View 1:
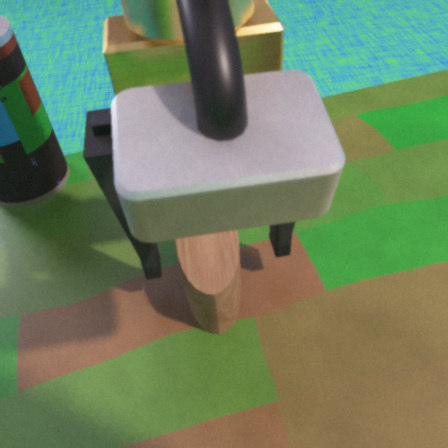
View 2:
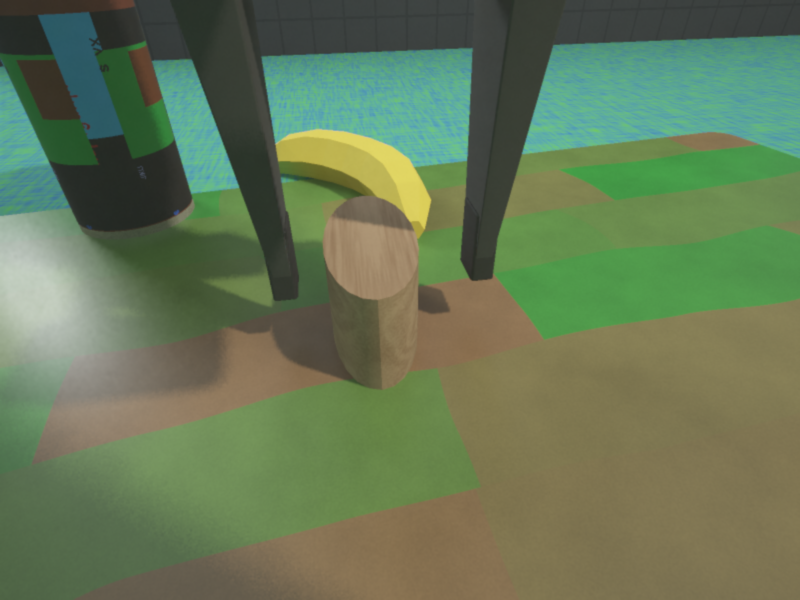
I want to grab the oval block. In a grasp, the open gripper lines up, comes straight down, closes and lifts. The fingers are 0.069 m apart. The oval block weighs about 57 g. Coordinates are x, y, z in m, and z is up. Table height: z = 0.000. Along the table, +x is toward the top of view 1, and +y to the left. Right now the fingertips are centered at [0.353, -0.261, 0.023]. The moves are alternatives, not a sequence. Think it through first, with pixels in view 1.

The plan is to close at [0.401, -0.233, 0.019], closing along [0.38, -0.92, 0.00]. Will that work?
Open fingertips: [129, 224] and [223, 193]
Their height above the table: 0.019 m
Way in: clear.
Between the pads: nothing. They close 0.007 m to the side of it.
Answer: No

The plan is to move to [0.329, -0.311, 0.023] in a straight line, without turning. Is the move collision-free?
Path of the gripper's tip: [217, 256] to [304, 286]
Height above the table: 0.023 m to 0.023 m
After 0.015 m, a finger hits the oval block at [176, 243].
Answer: No.

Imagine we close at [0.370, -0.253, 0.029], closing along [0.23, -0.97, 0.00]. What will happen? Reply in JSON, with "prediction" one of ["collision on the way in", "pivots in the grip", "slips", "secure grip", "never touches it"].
Open fingertips: [150, 242] and [257, 218]
Their height above the table: 0.029 m
Way in: clear.
The fingers overlap it by 0.013 m from their tips.
Width at the pads: 0.034 m
Once gripped, the pads press on it about 5° from head-on.
Weight: about 57 g
Center of mass: [209, 259], 0.017 m horizontally from the middle of where it's gripped
The pads can hold that.
Answer: {"prediction": "secure grip"}
